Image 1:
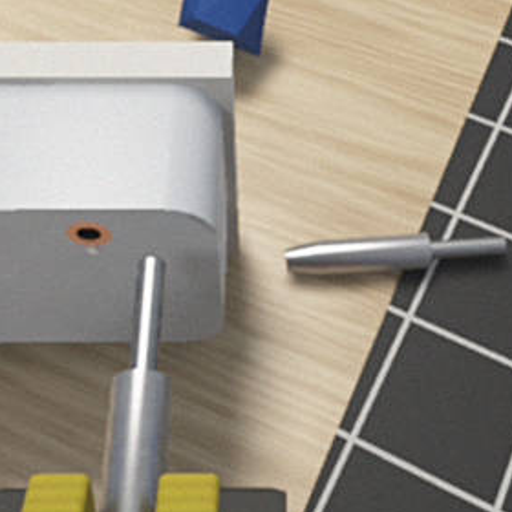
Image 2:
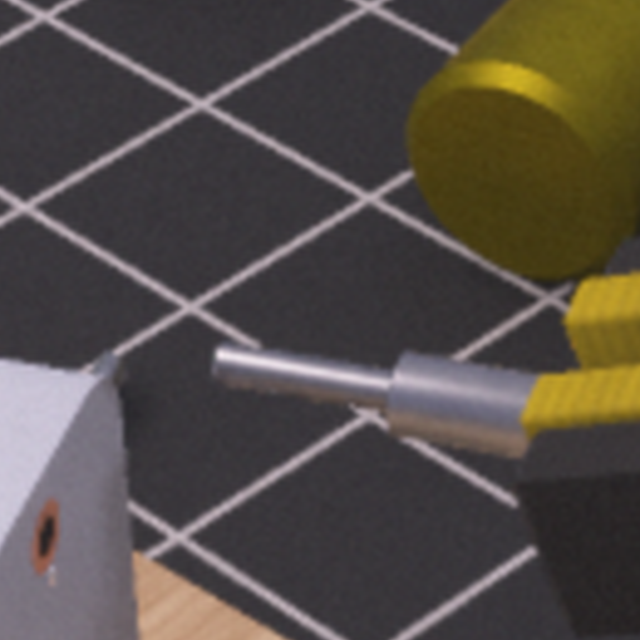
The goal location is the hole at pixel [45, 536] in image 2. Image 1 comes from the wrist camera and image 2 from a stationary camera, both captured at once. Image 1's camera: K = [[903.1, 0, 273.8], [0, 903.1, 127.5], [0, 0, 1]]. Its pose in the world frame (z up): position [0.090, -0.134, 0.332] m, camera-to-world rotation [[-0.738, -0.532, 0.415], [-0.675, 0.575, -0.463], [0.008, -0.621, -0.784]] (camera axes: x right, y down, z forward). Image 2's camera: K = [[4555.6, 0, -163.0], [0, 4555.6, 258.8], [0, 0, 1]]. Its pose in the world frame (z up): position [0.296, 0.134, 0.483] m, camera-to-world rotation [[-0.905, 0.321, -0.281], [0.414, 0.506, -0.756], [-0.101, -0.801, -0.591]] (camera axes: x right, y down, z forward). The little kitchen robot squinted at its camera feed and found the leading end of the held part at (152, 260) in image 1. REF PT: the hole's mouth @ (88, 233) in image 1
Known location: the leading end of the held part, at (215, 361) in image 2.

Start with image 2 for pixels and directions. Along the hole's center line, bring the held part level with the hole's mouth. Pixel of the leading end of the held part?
(82, 338)
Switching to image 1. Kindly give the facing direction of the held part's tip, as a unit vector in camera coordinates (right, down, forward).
[-0.01, -0.79, 0.61]
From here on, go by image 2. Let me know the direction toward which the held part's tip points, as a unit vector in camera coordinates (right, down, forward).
[-0.92, -0.16, 0.36]
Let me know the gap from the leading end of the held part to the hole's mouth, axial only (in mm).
13.4 mm
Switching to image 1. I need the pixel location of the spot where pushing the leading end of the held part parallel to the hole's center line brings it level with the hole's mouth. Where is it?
(159, 184)
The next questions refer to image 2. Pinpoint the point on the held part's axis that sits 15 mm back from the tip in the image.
(368, 388)
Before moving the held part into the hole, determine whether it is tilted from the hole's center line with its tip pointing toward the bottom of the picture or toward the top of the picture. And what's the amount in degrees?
0 degrees
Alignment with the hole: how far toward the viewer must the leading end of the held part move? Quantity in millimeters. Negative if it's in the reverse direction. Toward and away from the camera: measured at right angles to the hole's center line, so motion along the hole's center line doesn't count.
0.4
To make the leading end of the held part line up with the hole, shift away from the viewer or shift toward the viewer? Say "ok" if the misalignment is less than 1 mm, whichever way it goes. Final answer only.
ok
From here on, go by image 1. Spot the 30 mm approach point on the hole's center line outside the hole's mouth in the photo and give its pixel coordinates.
(63, 411)
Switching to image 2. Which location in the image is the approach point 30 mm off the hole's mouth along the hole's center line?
(348, 593)
